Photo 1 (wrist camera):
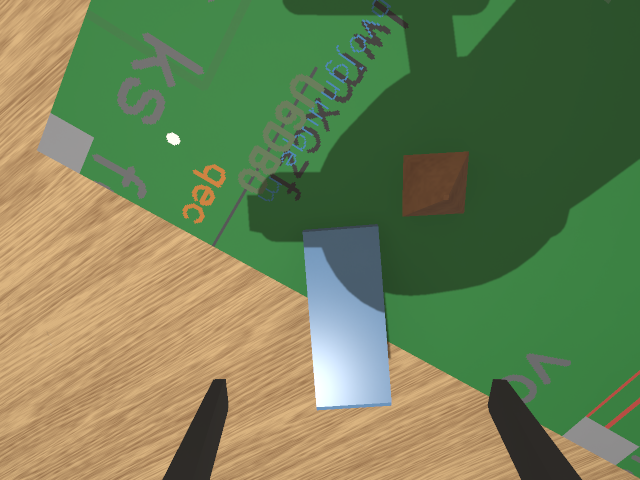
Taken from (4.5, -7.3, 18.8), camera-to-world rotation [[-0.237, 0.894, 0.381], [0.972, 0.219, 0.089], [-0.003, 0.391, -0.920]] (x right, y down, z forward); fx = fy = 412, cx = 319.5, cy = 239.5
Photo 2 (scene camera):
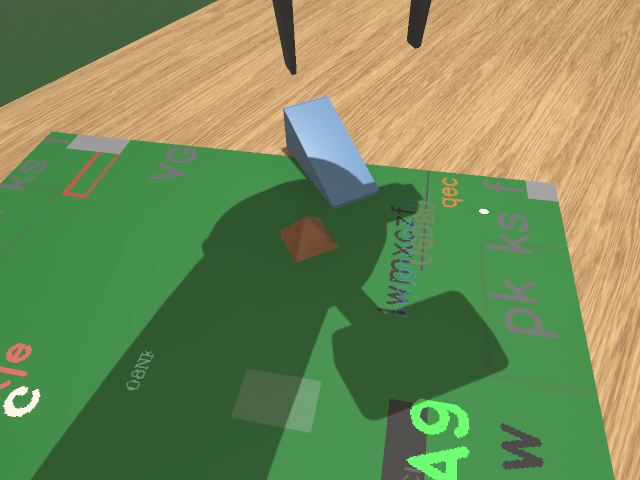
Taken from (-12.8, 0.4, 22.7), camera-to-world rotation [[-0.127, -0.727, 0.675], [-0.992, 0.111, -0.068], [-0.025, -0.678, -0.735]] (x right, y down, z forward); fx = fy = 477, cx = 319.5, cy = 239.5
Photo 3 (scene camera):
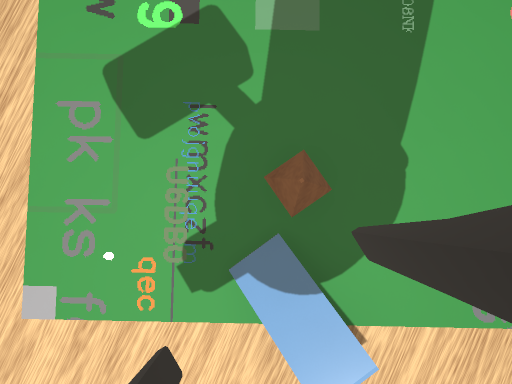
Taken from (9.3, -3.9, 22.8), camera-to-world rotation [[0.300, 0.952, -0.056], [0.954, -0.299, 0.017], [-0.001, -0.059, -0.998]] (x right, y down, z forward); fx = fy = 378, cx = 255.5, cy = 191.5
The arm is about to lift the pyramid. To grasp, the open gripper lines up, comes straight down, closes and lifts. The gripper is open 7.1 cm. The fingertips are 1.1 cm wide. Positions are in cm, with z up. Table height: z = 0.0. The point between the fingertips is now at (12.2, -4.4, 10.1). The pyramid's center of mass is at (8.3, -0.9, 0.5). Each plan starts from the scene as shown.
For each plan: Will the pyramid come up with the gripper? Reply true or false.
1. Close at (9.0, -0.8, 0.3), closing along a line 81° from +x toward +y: false
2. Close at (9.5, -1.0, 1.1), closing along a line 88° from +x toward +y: false
